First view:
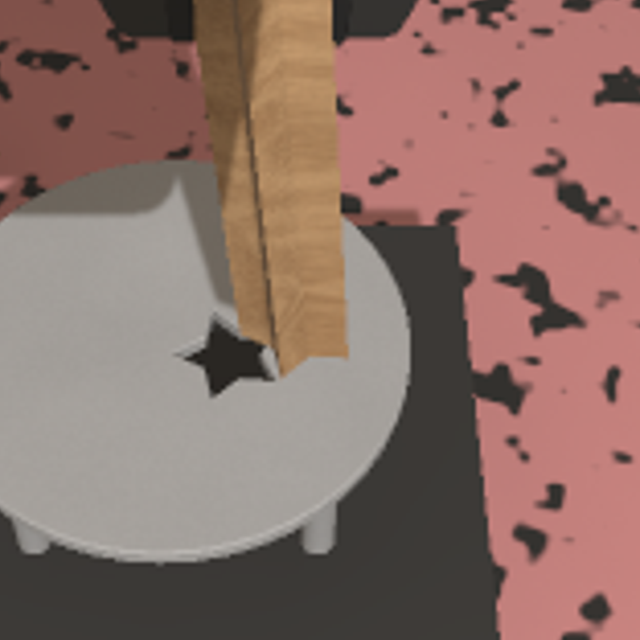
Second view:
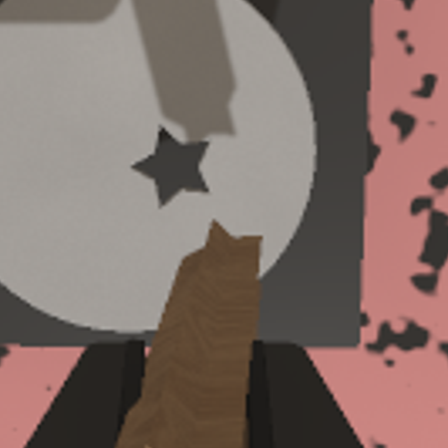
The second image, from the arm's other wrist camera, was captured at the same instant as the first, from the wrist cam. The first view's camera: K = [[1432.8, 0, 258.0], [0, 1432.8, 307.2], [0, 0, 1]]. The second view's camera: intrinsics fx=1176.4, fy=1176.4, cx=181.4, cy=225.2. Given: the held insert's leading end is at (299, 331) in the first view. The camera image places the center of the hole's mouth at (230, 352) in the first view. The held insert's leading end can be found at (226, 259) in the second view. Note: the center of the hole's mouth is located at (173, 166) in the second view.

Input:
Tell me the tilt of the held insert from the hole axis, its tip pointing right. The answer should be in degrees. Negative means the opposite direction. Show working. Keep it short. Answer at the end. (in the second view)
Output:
Tip at (226, 259)
50 mm back along its center line: (204, 365)
If it were straight, that would be at (235, 363)
The difference has a component of 31.9 px left
At about 8.29 px/mm, that's 31.9 / 8.29 = 3.8 mm
Its back end leans asin(3.8 / 50) = 4° that way, so its tip points right
So: +4
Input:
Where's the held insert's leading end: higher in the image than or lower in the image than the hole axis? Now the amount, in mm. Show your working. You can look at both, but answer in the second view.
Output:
Tip at (226, 259), hole at (173, 166)
Gap along the axis ≈ 20.8 mm
Pushed straight in, it lands at (223, 230)
Its miss has a component of 63.4 px toward the bottom of the picture
Scale that way ≈ 5.5 px/mm
Offset = 63.4 / 5.5 = 11.5 mm
So: lower, 11.5 mm
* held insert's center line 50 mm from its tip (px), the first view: (270, 21)
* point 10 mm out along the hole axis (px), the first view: (228, 308)
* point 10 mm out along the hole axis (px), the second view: (172, 177)
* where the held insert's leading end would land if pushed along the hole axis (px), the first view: (295, 423)
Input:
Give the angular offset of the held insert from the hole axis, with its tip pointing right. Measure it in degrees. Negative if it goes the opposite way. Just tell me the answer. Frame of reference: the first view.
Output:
+4
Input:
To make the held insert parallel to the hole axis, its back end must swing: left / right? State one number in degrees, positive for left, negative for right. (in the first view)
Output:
-4
